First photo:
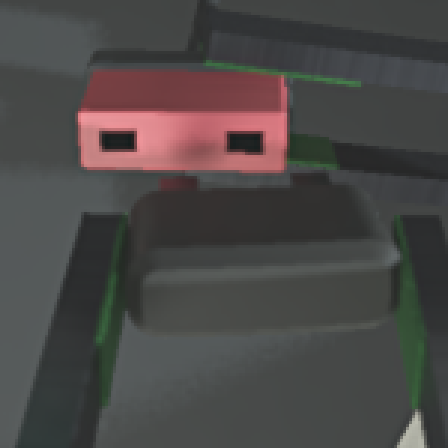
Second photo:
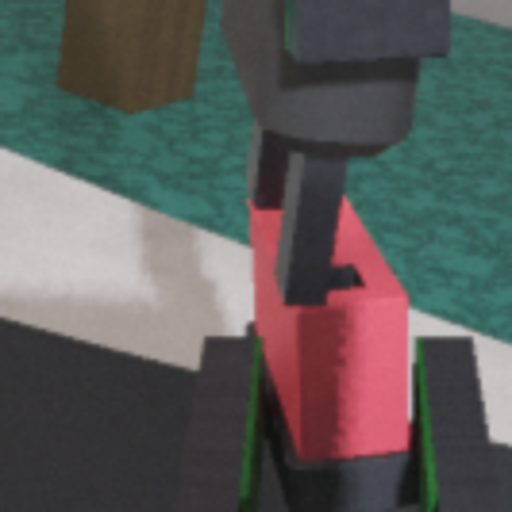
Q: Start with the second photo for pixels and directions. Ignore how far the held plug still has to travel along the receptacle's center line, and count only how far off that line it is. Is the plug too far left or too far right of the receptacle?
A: left

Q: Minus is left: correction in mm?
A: 4.1 mm

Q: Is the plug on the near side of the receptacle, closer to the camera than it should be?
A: Yes

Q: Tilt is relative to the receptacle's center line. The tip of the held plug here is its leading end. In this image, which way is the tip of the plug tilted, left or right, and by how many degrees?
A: Left, 9.3 degrees

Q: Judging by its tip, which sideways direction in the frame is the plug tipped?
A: Left

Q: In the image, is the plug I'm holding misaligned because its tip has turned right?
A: No

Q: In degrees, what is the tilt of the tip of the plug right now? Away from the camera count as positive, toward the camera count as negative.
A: +4.2°
